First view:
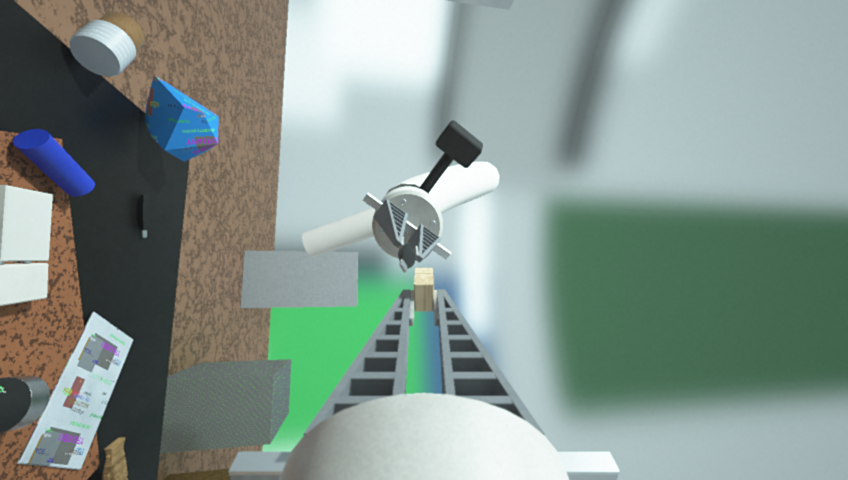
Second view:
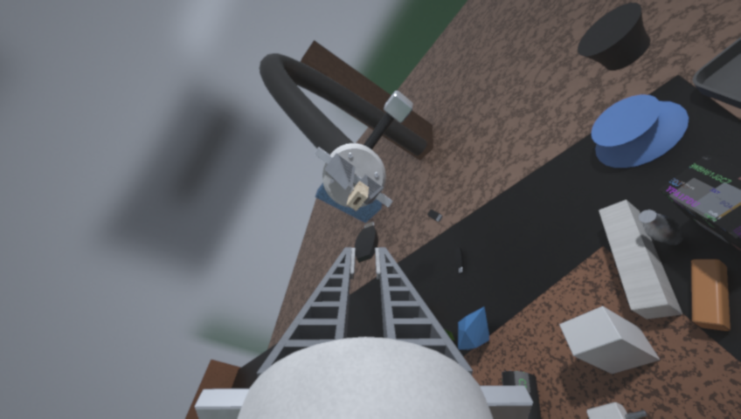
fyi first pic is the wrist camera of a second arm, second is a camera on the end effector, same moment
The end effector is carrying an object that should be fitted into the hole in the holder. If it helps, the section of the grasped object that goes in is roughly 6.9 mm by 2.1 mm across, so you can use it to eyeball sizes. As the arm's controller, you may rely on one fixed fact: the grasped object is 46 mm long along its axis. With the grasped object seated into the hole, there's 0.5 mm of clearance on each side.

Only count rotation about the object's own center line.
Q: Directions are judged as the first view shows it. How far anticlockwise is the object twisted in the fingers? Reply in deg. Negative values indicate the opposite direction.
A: -23
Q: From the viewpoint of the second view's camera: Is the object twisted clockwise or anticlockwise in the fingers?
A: anticlockwise
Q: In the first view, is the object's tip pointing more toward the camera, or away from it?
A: toward
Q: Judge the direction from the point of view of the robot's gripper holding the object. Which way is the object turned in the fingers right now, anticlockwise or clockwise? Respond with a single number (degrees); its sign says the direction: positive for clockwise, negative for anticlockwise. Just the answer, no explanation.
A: -23
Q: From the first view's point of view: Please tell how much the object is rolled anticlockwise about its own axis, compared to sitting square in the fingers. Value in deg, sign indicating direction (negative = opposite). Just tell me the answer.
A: -23
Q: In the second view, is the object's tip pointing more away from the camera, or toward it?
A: away
